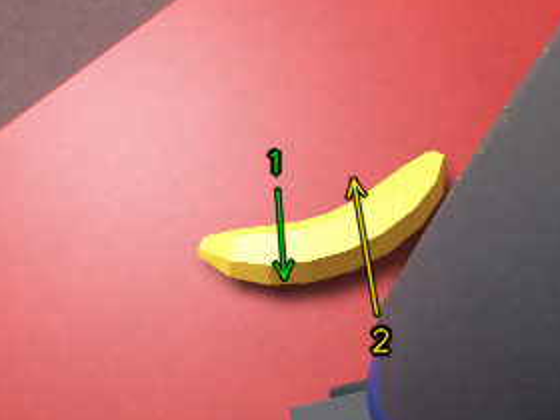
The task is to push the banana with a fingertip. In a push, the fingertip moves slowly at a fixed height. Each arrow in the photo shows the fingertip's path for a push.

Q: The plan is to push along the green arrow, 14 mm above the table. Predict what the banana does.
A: It slides, and turns counterclockwise by about 35° (seen from above).
